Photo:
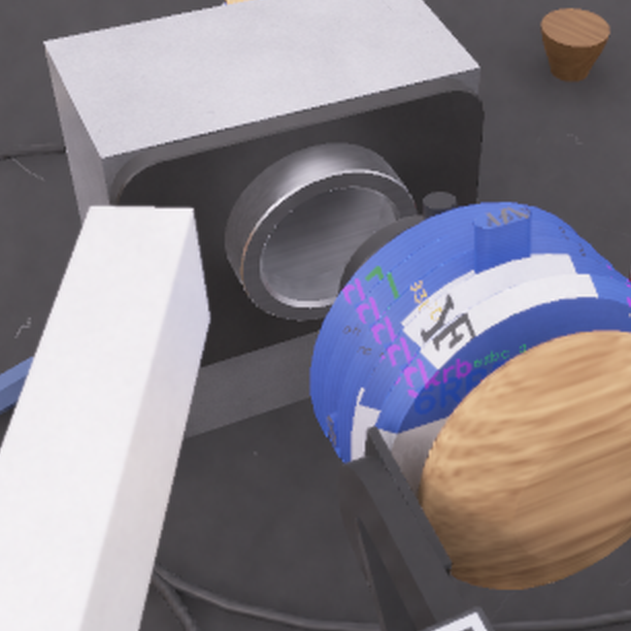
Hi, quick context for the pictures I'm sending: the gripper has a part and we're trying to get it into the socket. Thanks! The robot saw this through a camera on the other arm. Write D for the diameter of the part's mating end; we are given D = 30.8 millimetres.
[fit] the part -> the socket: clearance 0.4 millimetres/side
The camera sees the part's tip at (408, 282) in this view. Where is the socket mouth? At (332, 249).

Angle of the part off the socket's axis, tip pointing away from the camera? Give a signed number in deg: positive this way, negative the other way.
10

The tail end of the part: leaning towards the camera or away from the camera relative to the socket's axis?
Towards

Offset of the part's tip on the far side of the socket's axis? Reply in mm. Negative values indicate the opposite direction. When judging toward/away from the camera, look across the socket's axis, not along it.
-15.4
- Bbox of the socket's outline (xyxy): [264, 190, 397, 304]
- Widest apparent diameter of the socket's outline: 144 px
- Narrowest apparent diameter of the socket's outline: 99 px
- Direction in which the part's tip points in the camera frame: [-0.45, -0.53, 0.72]
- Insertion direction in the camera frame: [-0.47, -0.66, 0.59]
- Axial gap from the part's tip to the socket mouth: 32.5 mm
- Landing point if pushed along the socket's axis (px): (341, 183)
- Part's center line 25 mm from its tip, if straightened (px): (468, 370)
